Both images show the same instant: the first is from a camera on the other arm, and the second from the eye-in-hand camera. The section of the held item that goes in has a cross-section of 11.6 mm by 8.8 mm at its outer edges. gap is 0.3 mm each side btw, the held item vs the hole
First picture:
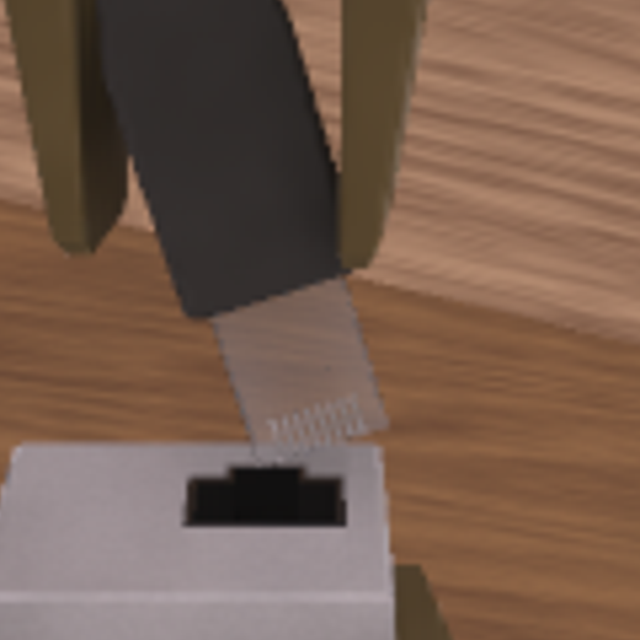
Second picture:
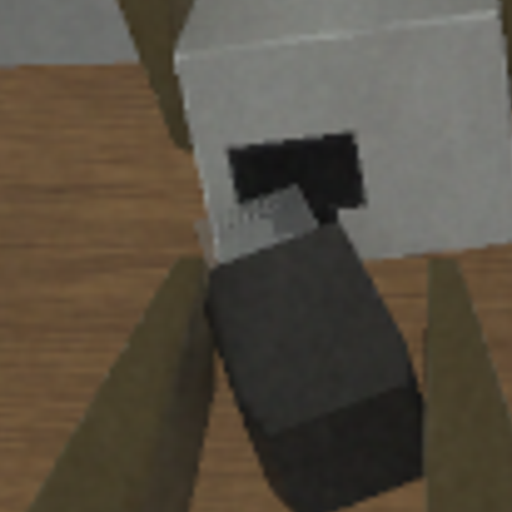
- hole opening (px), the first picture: (265, 500)
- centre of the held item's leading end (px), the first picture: (320, 434)
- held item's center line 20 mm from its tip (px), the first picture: (252, 221)
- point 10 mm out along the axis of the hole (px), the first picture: (264, 395)
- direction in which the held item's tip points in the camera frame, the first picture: [0.28, 0.86, 0.43]
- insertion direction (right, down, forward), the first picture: [0.00, 0.88, 0.48]
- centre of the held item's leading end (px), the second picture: (253, 228)
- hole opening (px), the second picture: (297, 177)
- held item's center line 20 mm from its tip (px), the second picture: (294, 321)
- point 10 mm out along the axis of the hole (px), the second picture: (289, 219)
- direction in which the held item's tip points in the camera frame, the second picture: [-0.29, -0.41, 0.87]
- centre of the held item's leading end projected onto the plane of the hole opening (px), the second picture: (258, 207)
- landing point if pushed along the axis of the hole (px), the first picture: (320, 484)
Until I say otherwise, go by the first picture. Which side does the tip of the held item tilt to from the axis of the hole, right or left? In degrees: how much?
16° right
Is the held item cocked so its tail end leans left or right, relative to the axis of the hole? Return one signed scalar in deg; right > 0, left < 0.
-16
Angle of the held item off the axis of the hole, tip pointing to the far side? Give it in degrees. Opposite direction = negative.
-3
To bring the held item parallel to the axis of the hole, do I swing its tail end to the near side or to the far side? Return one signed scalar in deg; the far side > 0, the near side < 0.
-3
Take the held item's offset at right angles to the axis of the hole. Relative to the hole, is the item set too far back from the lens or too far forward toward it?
Too far back from the lens, 3 mm.
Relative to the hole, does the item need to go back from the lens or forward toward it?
Forward toward the lens, 3 mm.
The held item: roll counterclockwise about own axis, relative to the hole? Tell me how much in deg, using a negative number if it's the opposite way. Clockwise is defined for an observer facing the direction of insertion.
+7
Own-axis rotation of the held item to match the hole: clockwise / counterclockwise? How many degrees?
7° clockwise
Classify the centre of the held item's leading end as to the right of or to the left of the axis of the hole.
right
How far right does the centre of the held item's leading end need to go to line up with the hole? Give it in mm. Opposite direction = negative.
-5
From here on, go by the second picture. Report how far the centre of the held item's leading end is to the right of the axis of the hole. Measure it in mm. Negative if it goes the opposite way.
-3
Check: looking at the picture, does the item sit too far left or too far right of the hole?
Too far left
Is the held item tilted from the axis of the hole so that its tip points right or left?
left
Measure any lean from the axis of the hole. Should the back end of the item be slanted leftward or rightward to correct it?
It should be slanted leftward.
